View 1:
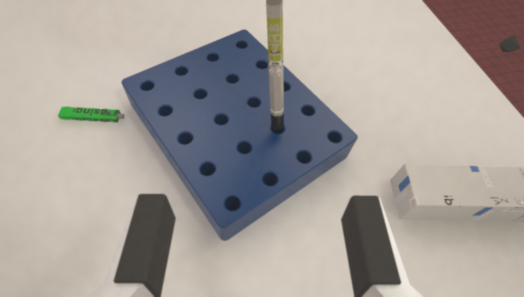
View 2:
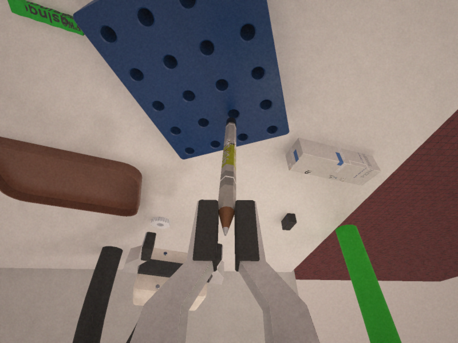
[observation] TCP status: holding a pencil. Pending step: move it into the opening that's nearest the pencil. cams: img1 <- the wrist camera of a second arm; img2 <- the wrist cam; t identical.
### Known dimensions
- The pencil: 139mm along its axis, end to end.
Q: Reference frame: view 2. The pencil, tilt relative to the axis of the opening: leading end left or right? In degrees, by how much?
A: 1° right
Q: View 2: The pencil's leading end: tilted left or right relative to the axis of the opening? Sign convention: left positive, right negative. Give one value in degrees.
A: -1
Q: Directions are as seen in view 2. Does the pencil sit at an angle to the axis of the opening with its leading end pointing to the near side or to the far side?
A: far side
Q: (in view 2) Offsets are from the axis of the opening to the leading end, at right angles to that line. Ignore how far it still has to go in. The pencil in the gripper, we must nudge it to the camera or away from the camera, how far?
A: To the camera, 3.5 mm.
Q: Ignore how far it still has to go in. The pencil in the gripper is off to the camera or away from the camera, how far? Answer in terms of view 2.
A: Away from the camera, 3.5 mm.
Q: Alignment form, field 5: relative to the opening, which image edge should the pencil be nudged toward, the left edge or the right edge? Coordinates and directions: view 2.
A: Right edge
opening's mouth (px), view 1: (277, 127)
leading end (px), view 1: (277, 126)
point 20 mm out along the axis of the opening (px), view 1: (280, 112)
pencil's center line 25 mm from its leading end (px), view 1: (276, 99)
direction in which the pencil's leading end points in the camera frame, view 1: [0.05, 0.74, 0.67]
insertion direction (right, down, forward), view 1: [-0.06, 0.54, 0.84]
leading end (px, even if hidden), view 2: (231, 121)
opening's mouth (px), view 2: (233, 114)
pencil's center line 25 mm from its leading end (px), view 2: (230, 132)
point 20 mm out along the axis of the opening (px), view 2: (233, 127)
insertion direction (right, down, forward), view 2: [0.00, -0.77, 0.64]
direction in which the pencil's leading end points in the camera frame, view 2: [0.03, -0.56, 0.83]
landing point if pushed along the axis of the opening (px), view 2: (231, 117)
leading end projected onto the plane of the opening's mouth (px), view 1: (276, 131)
